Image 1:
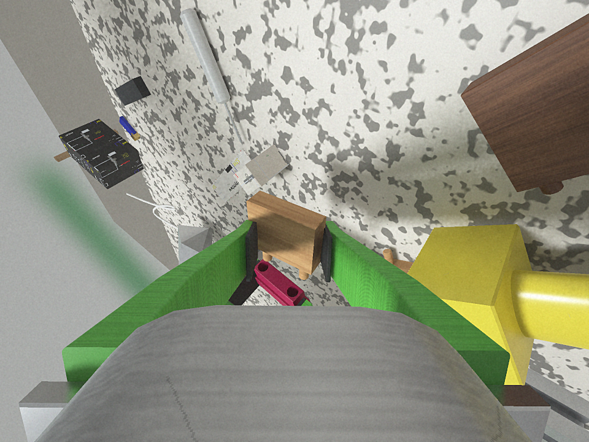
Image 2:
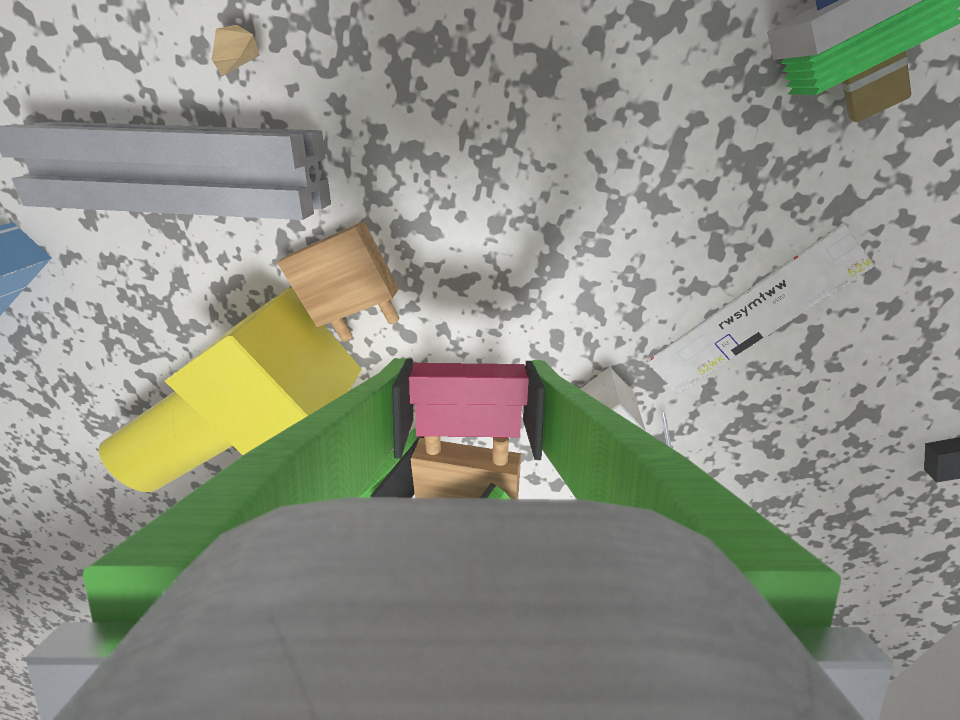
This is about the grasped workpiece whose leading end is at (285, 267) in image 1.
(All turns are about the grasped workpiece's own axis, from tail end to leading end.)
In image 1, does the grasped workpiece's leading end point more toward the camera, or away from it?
away

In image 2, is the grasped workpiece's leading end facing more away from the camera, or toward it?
toward

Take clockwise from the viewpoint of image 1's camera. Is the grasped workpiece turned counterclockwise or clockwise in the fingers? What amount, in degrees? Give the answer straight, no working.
clockwise, 31.8°
